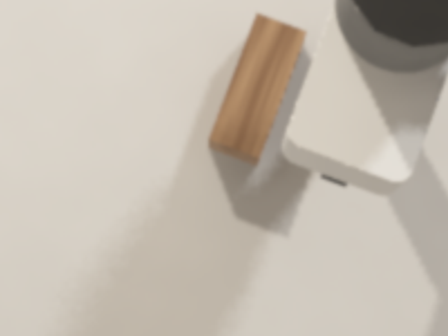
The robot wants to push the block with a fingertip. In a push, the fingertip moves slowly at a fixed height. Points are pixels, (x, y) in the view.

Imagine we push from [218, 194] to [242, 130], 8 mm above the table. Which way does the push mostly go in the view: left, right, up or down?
up

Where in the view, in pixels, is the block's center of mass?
[257, 90]

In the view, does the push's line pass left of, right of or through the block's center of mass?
Through it

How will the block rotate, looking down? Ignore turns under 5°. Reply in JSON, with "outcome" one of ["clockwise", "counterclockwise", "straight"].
{"outcome": "straight"}
